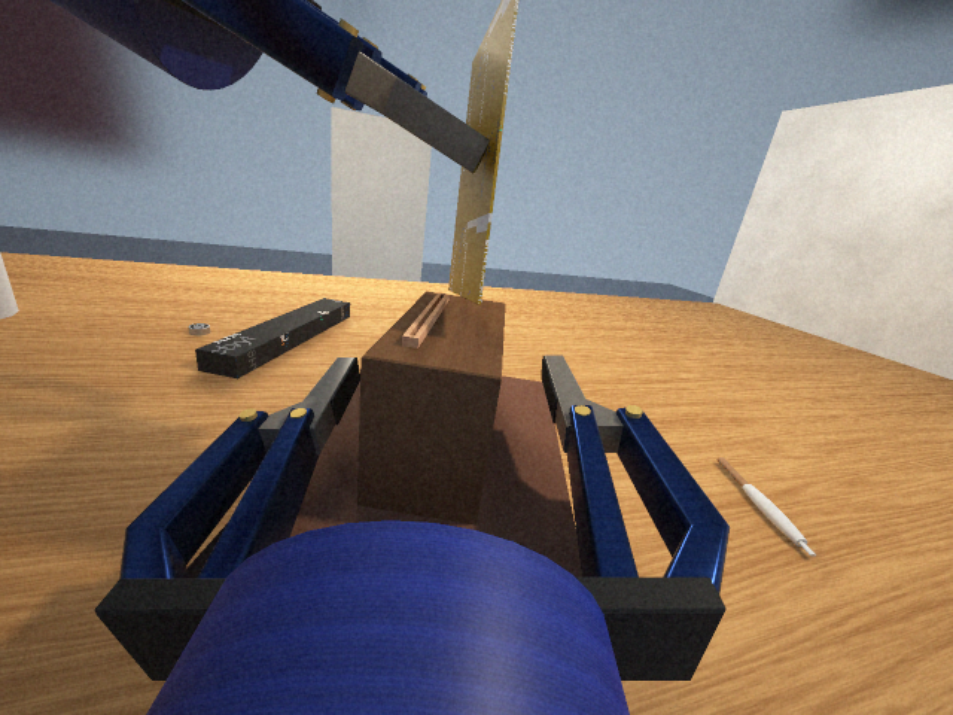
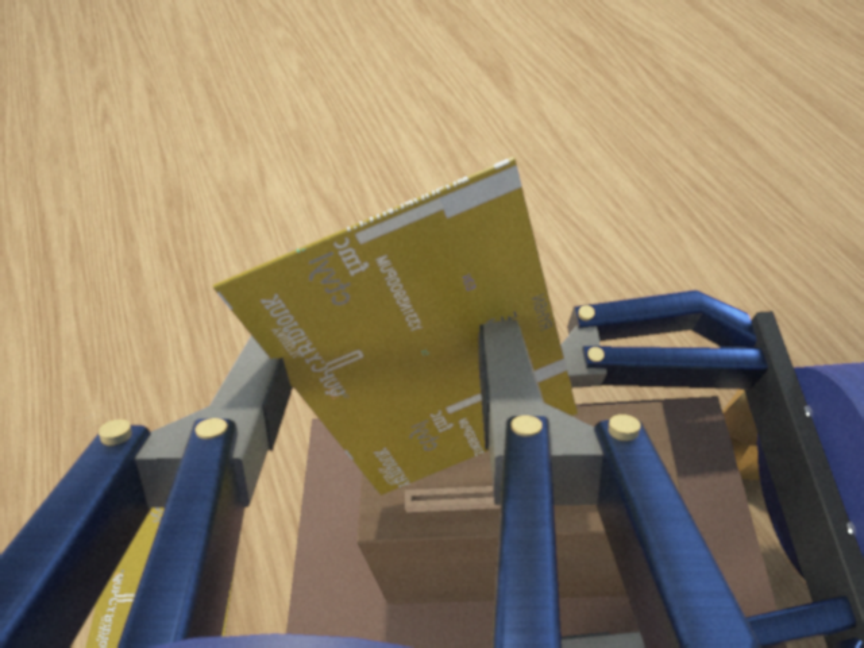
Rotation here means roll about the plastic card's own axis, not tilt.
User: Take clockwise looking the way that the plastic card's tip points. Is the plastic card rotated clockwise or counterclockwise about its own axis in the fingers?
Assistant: Counterclockwise
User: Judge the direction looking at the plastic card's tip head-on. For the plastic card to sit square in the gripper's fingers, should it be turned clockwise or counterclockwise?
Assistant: Counterclockwise
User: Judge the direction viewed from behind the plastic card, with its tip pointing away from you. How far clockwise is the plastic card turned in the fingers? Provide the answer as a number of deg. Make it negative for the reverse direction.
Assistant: -17
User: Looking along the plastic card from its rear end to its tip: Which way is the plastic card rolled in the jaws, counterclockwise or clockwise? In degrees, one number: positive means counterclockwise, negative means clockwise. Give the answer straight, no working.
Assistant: 17
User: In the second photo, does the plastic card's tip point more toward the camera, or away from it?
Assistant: Away
